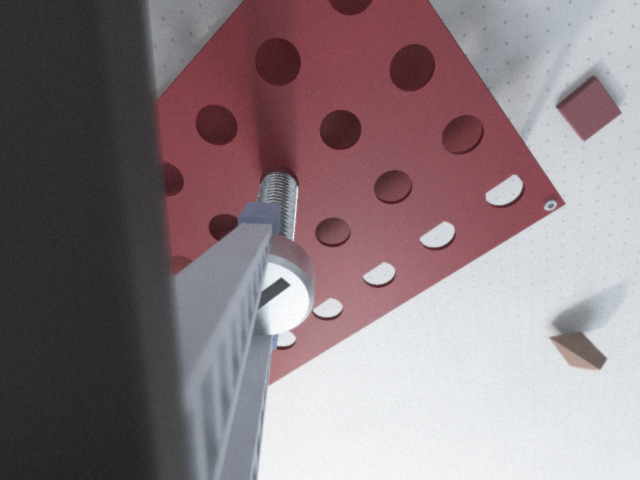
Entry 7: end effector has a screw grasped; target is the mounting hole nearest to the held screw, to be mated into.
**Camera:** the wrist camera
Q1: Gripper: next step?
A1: It's lined up and straight, so slide it straight in.
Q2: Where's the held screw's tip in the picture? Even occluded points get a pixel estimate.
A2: (279, 188)
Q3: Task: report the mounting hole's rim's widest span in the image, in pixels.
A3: 39 px
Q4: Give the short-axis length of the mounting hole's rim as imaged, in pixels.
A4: 34 px
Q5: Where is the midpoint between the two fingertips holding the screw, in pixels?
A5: (263, 267)
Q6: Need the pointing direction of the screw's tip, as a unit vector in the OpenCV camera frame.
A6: [0.00, -0.55, 0.84]
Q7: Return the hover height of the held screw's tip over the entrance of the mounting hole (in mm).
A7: 4.2 mm
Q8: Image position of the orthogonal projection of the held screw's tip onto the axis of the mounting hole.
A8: (278, 188)
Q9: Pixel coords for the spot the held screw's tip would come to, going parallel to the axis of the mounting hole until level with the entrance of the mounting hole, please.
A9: (280, 183)
